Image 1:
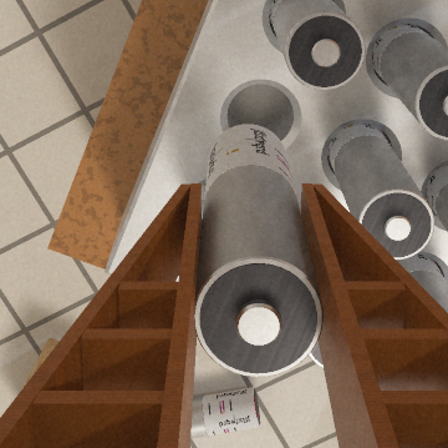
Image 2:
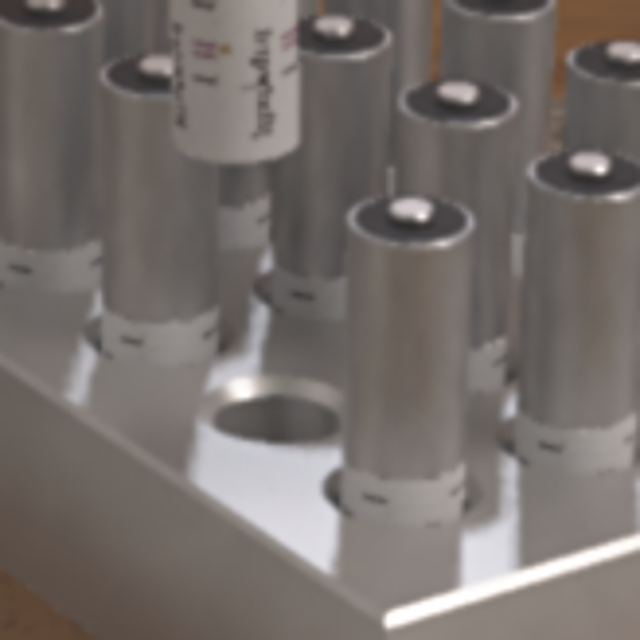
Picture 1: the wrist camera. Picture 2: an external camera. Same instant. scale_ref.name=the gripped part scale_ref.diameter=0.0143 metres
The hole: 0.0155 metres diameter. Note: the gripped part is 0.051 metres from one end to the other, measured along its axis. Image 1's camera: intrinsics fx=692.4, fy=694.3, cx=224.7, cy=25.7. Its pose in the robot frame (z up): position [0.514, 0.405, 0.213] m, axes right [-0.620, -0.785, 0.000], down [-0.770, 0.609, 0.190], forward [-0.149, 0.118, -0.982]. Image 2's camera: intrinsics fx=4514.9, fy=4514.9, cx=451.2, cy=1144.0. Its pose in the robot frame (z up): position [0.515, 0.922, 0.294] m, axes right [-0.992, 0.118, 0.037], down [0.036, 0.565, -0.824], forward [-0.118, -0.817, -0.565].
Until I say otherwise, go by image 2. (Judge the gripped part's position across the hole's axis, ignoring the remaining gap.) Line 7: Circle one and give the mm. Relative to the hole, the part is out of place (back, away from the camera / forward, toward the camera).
Forward, toward the camera, 1.6 mm
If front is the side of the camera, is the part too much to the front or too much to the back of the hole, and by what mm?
Too much to the front, 1.6 mm.
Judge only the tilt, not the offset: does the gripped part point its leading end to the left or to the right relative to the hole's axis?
right
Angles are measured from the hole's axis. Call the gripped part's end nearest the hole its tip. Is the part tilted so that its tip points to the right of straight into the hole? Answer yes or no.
yes
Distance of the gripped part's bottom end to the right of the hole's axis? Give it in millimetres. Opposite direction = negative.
-5.1
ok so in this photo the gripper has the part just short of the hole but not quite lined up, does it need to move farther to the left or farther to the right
farther to the right
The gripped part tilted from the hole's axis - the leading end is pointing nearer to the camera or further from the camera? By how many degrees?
nearer, 1°
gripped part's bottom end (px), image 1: (247, 161)
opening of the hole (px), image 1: (260, 118)
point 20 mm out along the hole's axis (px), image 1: (265, 150)
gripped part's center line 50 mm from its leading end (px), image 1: (258, 319)
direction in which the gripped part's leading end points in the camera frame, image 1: [0.01, -0.15, 0.99]
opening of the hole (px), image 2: (277, 410)
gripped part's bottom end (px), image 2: (237, 142)
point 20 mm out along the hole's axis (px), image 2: (279, 253)
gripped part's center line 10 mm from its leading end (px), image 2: (234, 58)
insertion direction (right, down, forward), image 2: [-0.04, 0.82, 0.57]
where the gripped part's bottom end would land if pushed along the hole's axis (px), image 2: (234, 414)
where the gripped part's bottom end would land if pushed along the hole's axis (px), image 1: (242, 104)
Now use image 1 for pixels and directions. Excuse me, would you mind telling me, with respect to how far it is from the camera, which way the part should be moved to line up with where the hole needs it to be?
Farther from the camera
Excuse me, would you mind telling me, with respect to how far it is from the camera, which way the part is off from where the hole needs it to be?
Too near the camera
